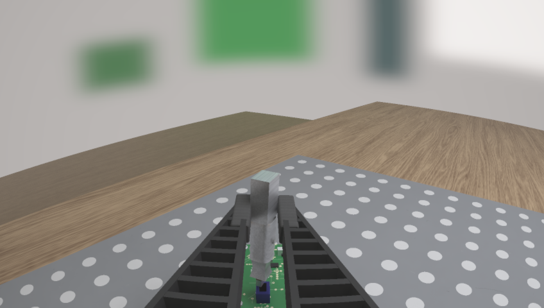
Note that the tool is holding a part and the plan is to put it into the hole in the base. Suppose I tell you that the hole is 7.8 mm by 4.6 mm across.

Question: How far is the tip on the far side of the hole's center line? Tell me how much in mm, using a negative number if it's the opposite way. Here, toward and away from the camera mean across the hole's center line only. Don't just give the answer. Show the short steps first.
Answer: Tip at (260, 283), hole at (262, 287)
Gap along the axis ≈ 1.2 mm
Pushed straight in, it lands at (260, 284)
Its miss has a component of 2.8 px away from the camera
Scale that way ≈ 1.06 px/mm
Offset = 2.8 / 1.06 = 2.6 mm
Final answer: 2.6
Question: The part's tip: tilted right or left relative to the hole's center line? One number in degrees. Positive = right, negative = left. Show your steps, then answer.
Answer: Tip at (260, 283)
50 mm back along its center line: (263, 216)
If it were straight, that would be at (257, 216)
The difference has a component of 6.4 px right
At about 1.83 px/mm, that's 6.4 / 1.83 = 3.5 mm
Its upper end leans asin(3.5 / 50) = 4° that way, so its tip points left
Final answer: -4
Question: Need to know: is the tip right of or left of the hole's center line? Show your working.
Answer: Tip at (260, 283), hole at (262, 287)
Gap along the axis ≈ 1.2 mm
Pushed straight in, it lands at (260, 284)
Its miss has a component of 2.0 px left
Scale that way ≈ 1.58 px/mm
Offset = 2.0 / 1.58 = 1.3 mm
Final answer: left
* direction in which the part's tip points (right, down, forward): [-0.05, 0.94, 0.33]
